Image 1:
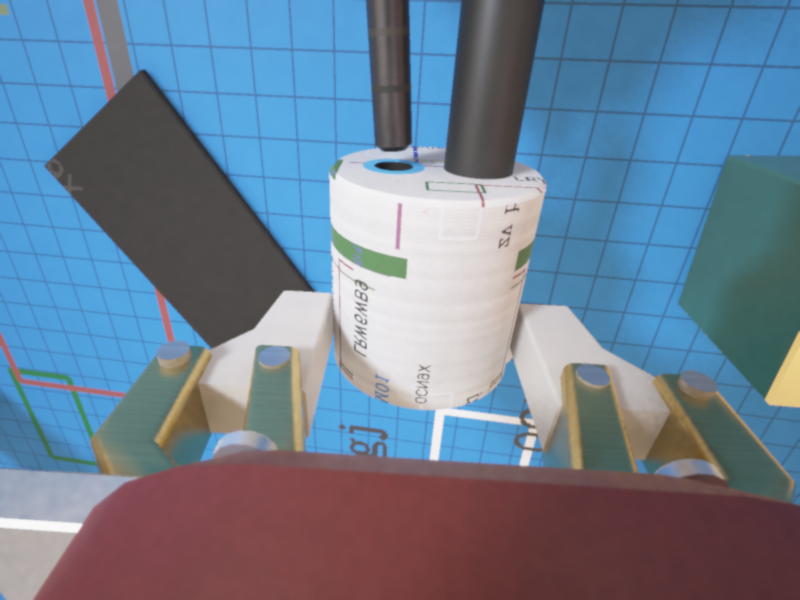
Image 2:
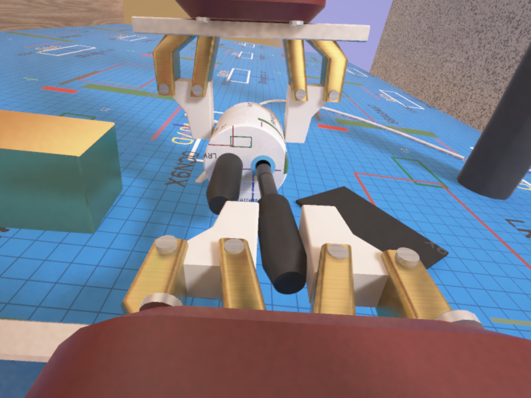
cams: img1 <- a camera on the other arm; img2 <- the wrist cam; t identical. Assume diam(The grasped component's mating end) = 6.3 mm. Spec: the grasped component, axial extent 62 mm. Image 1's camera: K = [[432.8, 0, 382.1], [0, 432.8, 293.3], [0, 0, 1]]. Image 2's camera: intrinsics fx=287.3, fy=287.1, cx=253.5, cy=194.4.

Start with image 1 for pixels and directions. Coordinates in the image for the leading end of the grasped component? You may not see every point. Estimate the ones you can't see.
(393, 149)
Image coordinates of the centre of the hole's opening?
(393, 166)
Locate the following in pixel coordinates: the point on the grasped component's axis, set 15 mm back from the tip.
(389, 47)
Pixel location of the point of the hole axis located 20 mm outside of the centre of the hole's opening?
(400, 30)
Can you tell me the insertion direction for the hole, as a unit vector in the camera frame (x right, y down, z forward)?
[-0.04, 0.86, 0.50]
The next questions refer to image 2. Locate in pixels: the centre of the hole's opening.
(262, 166)
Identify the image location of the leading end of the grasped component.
(263, 169)
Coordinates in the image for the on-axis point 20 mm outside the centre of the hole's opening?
(263, 189)
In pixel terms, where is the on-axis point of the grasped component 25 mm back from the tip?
(270, 200)
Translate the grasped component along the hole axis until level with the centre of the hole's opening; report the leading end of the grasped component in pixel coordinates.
(263, 166)
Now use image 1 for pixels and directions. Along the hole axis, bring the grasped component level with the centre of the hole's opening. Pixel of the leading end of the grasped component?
(392, 166)
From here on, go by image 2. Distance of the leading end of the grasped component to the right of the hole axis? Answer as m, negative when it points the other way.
0.0001
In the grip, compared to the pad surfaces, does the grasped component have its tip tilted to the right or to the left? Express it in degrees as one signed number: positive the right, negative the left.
-7
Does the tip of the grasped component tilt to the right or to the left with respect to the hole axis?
left
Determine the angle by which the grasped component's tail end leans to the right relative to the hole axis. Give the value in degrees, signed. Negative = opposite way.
5
